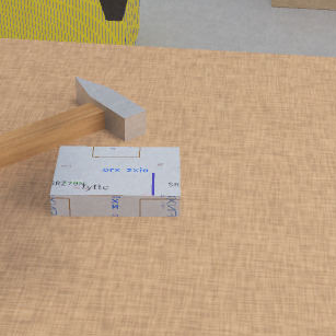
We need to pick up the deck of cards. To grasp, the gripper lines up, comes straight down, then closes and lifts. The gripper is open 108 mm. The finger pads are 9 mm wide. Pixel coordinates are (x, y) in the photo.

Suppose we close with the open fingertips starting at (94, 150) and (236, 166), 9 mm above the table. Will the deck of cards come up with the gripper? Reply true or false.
false
